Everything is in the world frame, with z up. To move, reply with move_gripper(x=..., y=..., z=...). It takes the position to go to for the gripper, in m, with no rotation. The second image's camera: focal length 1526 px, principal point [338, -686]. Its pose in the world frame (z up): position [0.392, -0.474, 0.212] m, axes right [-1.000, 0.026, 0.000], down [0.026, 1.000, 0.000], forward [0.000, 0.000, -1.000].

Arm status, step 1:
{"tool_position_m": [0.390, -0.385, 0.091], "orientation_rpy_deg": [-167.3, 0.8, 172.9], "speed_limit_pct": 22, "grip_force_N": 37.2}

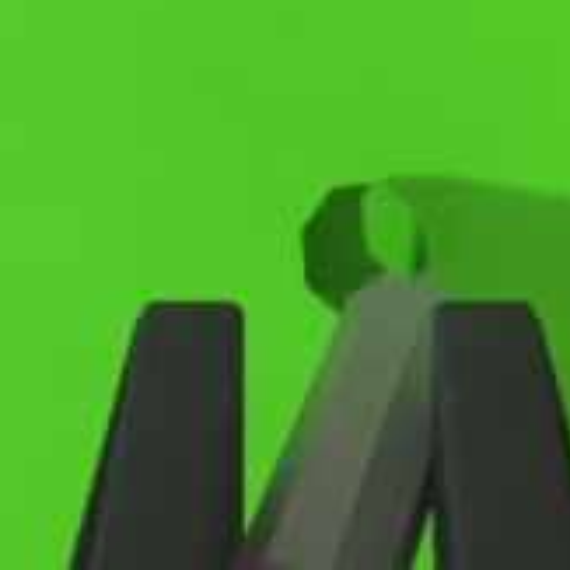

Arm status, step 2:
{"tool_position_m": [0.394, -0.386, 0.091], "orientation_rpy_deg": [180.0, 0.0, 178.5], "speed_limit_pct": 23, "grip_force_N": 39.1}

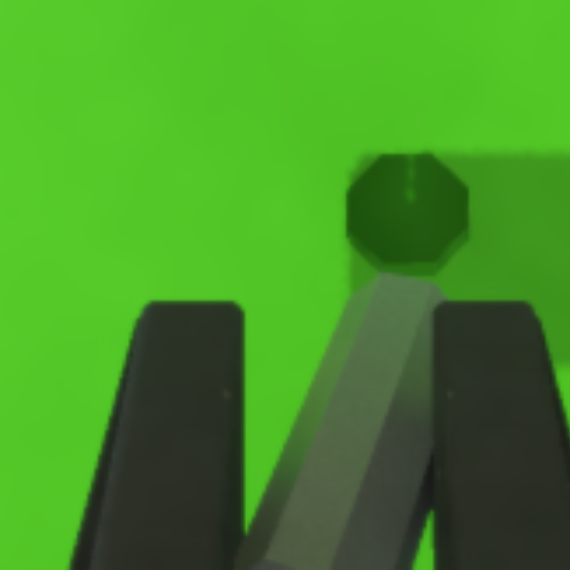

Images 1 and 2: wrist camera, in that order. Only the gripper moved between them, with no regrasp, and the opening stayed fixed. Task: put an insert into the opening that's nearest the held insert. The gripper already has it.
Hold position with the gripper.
move_gripper(x=0.394, y=-0.386, z=0.091)

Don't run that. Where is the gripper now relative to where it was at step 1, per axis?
[0.004, -0.001, 0.000]

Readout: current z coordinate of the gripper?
0.091
